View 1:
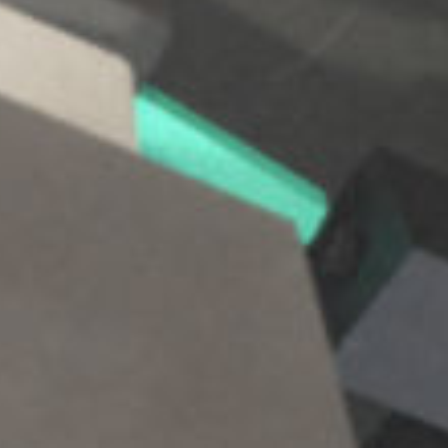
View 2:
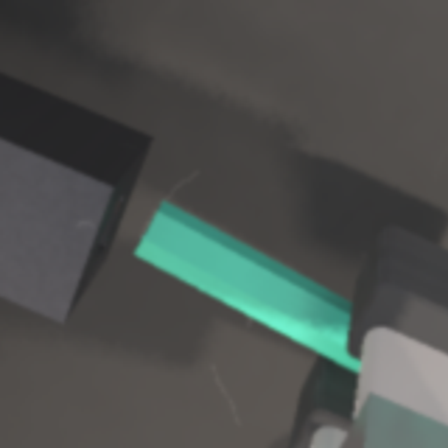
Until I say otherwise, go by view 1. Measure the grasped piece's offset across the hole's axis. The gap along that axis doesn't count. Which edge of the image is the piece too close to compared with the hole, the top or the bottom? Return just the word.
top
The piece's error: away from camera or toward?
Away from the camera.
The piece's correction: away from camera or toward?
Toward the camera.
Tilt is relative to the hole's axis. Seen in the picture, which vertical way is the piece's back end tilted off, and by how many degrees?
Up, 7°
